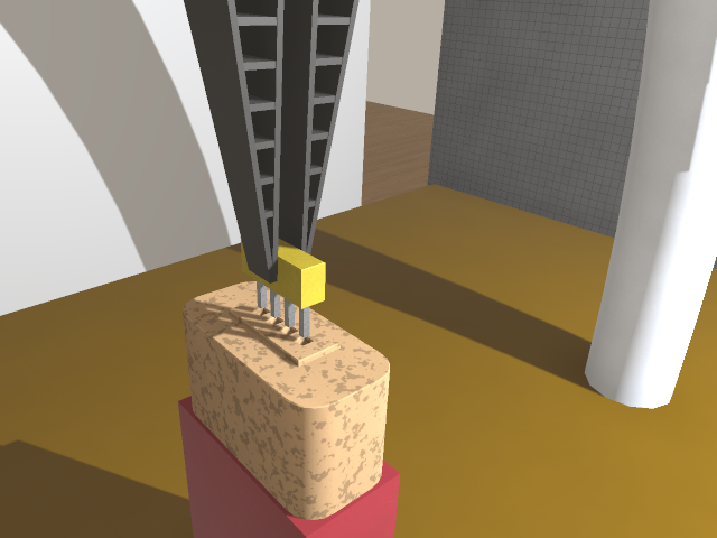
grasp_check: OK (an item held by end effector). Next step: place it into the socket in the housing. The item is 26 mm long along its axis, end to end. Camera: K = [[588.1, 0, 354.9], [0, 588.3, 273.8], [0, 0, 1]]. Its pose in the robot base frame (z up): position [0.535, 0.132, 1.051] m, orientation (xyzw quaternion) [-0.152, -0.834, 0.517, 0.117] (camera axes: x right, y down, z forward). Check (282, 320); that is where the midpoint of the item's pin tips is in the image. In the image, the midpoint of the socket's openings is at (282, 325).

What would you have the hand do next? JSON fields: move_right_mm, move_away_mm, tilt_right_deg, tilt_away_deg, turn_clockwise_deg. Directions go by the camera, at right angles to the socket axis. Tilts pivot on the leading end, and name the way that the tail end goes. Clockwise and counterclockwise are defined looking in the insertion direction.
{"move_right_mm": -0.2, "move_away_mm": 0.3, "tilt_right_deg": 0, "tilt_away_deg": 0, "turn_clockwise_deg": 0}
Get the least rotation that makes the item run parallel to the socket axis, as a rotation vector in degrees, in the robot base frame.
[0, 0, 0]
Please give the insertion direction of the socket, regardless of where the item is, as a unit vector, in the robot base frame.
[0.00, 0.00, -1.00]
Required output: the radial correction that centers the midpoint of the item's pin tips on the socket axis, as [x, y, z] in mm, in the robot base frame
[0.1, -0.4, 0.0]
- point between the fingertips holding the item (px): (278, 270)
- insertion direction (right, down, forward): [-0.04, 0.90, 0.44]
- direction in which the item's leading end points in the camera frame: [-0.04, 0.90, 0.44]
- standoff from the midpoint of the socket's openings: 2.1 mm
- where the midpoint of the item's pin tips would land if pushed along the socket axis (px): (282, 325)
